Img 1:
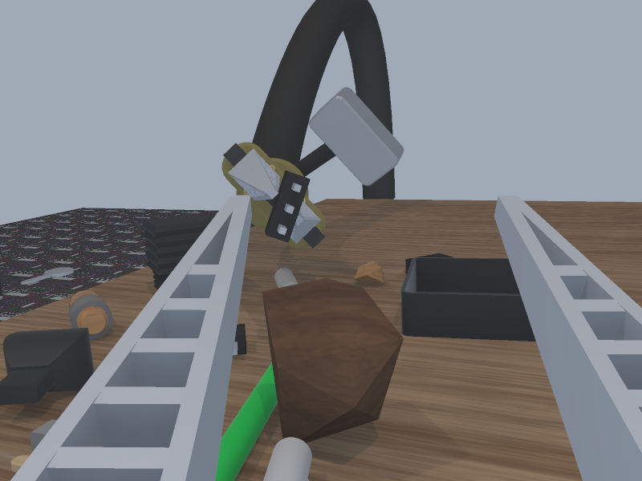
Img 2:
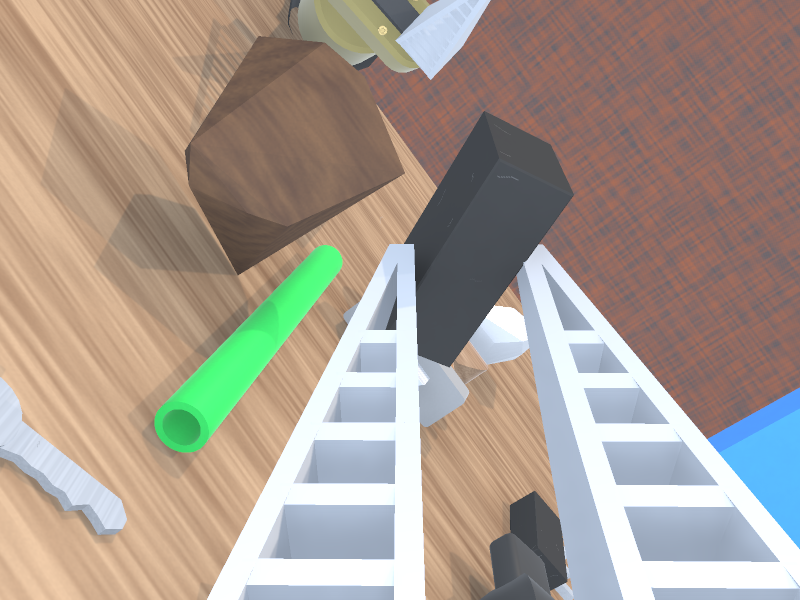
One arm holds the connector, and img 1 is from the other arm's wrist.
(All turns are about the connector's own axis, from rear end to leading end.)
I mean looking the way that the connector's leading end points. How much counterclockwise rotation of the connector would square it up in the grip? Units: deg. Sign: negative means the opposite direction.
+28
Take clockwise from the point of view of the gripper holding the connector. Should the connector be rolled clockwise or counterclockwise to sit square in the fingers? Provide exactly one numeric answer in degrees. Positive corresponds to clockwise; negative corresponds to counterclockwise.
-28
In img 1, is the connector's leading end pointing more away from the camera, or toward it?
toward
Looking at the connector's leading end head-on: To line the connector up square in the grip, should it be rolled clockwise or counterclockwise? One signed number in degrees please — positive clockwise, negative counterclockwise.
+28
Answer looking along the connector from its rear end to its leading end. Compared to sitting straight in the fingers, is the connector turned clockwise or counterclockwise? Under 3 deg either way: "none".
clockwise
